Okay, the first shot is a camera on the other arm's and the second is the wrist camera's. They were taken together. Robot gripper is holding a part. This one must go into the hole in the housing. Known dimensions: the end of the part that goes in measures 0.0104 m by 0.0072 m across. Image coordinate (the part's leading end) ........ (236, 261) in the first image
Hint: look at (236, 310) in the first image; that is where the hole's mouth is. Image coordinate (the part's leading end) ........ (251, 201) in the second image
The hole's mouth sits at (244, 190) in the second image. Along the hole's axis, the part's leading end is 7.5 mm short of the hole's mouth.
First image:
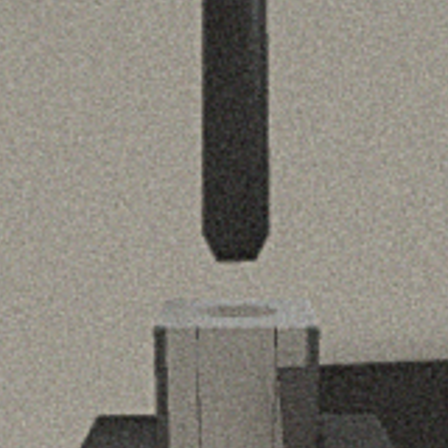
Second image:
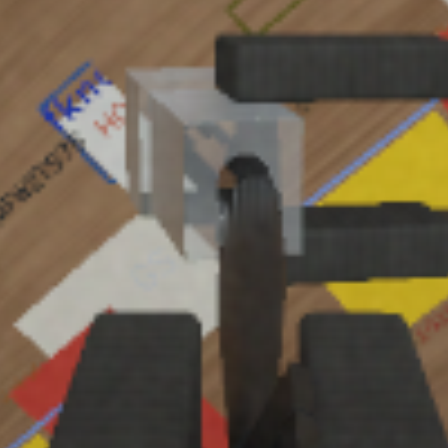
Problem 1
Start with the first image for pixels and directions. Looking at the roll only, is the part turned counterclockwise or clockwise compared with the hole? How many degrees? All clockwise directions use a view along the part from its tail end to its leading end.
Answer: clockwise, 27 deg
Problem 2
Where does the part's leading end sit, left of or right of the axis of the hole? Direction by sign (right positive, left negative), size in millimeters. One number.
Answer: -0.1
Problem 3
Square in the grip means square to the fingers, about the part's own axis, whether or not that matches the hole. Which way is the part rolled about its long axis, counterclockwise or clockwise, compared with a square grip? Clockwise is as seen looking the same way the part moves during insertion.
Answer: clockwise
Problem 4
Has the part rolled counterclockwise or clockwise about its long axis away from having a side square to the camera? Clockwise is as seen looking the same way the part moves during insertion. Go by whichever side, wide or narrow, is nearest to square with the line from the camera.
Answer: clockwise
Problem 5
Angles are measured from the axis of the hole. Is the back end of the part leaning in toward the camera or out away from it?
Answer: away
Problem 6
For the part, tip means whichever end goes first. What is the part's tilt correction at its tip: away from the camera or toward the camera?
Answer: The tip needs 13° away from the camera.
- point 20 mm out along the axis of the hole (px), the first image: (236, 178)
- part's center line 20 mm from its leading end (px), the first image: (235, 131)
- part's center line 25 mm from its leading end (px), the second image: (251, 244)
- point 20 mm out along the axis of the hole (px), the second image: (275, 219)
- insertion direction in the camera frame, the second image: [-0.24, -0.38, 0.89]
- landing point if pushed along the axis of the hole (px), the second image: (240, 191)
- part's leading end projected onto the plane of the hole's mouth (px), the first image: (236, 309)
